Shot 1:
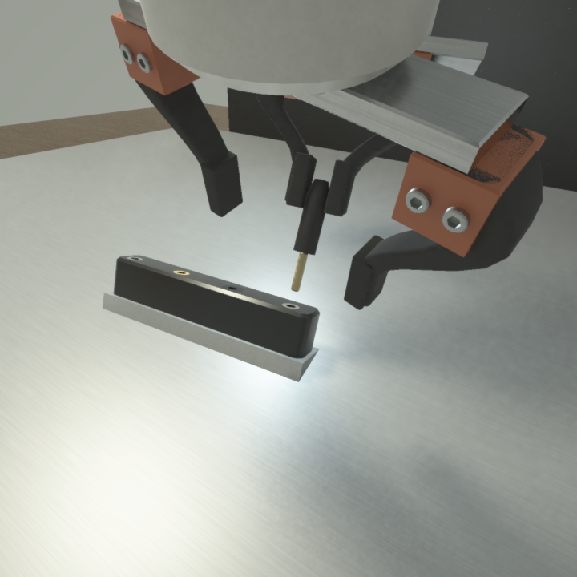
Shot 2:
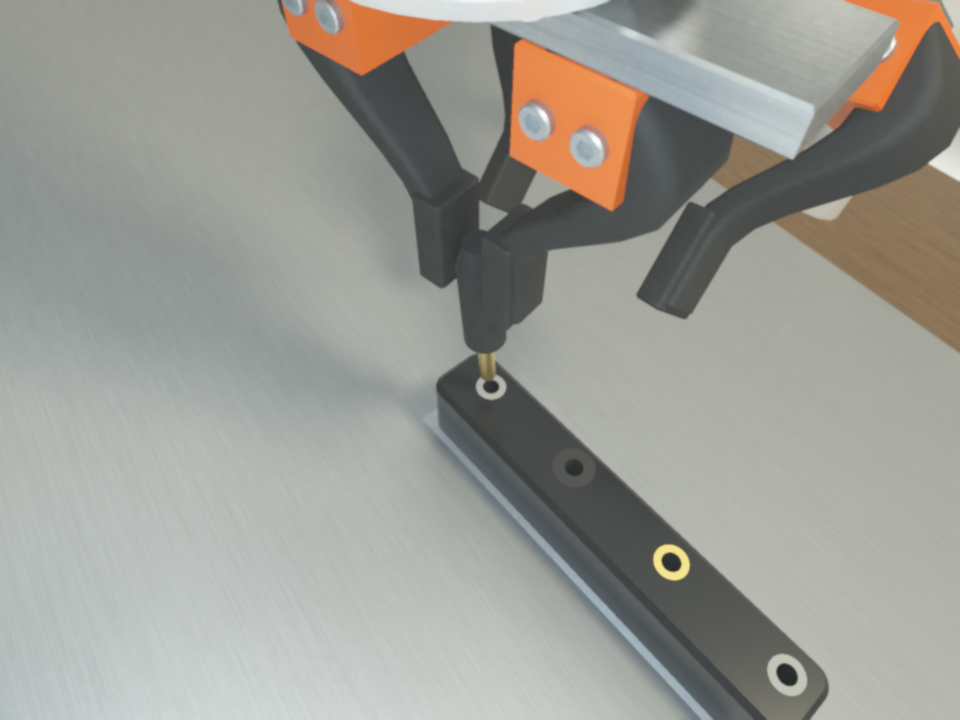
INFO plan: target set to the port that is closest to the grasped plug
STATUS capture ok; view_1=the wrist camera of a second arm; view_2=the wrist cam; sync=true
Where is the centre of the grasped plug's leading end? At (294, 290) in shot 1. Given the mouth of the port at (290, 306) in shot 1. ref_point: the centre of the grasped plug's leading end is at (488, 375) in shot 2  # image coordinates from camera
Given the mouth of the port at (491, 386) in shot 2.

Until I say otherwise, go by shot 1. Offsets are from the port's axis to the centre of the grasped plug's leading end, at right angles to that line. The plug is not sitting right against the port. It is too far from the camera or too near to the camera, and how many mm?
Too far from the camera, by 1.5 mm.
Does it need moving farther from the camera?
No.
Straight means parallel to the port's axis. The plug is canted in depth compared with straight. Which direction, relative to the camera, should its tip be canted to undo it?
Away from the camera
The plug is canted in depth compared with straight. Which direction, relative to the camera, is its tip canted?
Toward the camera
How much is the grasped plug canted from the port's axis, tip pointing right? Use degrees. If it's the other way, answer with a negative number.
-2
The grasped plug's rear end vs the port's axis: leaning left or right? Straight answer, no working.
Right
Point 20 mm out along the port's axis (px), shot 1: (299, 263)
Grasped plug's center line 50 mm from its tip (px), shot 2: (478, 242)
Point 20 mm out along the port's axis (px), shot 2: (494, 342)
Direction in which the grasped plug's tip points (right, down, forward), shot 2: [0.05, 0.54, 0.84]
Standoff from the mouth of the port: 7.0 mm
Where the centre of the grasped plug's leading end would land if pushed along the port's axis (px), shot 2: (487, 390)
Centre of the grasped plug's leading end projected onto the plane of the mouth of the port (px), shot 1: (291, 305)
